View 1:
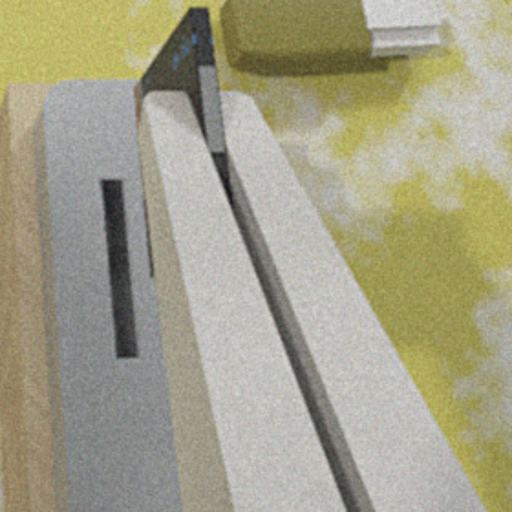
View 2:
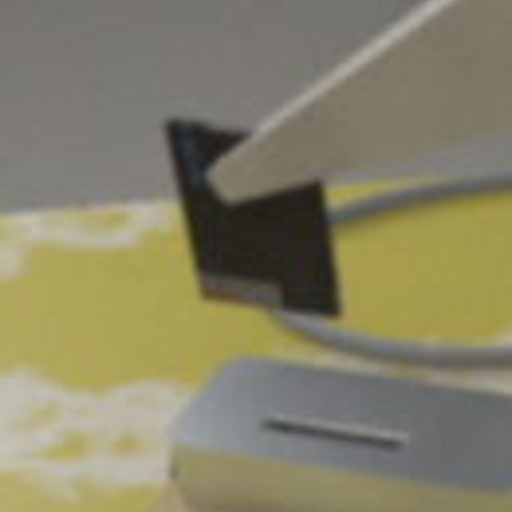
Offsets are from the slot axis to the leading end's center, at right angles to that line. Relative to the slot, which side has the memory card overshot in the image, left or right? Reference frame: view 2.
Left
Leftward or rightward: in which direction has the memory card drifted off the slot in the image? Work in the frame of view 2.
Leftward
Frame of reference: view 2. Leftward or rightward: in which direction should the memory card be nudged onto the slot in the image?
Rightward
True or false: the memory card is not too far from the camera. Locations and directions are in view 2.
False
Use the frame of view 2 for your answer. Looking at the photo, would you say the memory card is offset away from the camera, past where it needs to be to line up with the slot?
Yes
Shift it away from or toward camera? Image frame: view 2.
Toward
